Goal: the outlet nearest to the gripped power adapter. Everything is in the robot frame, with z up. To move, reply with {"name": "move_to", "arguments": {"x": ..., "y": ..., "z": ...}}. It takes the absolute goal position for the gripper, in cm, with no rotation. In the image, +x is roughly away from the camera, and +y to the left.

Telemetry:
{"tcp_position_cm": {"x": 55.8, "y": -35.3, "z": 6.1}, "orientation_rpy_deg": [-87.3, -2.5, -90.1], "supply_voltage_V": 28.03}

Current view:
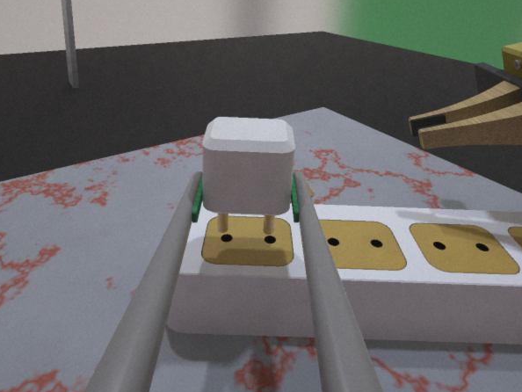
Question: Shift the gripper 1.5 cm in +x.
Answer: {"name": "move_to", "arguments": {"x": 57.3, "y": -35.3, "z": 6.1}}

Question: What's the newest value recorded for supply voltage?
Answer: 28.03 V

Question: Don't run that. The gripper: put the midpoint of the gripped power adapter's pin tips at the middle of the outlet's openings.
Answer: {"name": "move_to", "arguments": {"x": 56.4, "y": -35.4, "z": 5.2}}
